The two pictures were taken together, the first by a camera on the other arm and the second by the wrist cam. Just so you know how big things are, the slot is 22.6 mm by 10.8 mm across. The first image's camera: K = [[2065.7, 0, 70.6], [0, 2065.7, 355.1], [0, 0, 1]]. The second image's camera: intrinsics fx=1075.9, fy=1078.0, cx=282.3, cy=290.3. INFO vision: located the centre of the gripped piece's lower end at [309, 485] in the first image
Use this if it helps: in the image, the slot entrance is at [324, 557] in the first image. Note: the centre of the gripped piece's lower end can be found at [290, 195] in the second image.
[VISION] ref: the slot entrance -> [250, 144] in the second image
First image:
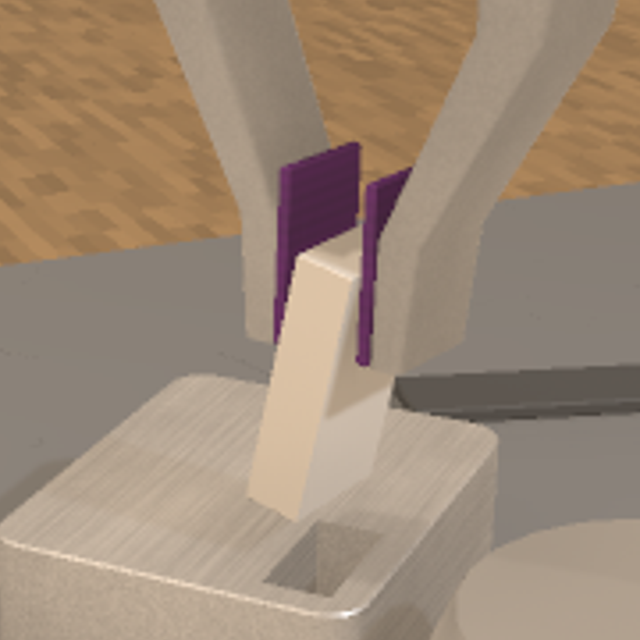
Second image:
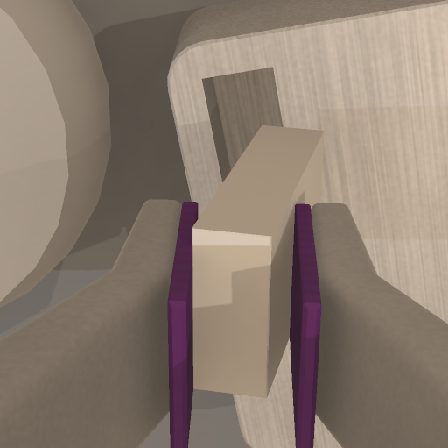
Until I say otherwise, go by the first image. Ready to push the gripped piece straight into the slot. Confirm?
Not yet. Tilt the gripped piece's tail end 9 degrees left and 6 degrees away from the camera, pivoting on its leading end. Turn it 11 degrees counterclockwise, as seen from its tail end. Move the gripped piece 2.6 mm right and 7.5 mm toward the camera. Then push it straight in.
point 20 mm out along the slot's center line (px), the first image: [328, 435]
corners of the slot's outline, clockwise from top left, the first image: [318, 520], [384, 534], [330, 598], [261, 582]
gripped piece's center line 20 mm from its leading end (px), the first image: [335, 371]
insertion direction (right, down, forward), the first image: [0.01, 0.93, 0.37]
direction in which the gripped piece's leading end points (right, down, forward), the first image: [-0.14, 0.86, 0.48]
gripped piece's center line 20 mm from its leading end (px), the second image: [264, 247]
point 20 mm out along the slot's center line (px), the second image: [248, 190]
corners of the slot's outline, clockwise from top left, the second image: [201, 78], [272, 66], [296, 206], [229, 217]
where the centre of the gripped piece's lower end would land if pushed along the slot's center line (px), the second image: [289, 176]
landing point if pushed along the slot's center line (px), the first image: [307, 534]
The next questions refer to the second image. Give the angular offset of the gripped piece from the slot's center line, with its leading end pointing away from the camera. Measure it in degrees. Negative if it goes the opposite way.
1
